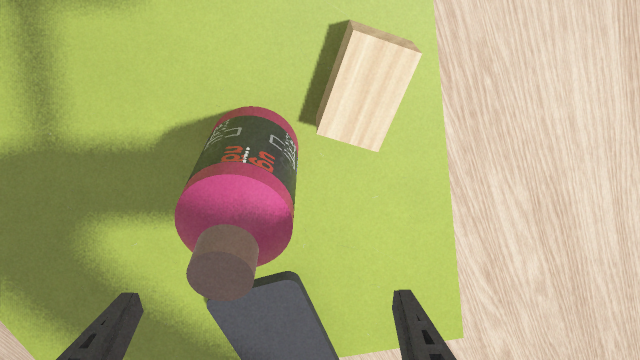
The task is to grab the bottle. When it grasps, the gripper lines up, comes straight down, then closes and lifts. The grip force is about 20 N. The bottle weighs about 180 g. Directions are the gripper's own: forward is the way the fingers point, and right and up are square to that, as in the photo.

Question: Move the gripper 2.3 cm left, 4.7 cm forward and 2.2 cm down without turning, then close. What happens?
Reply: It's held firmly, and lifts cleanly.
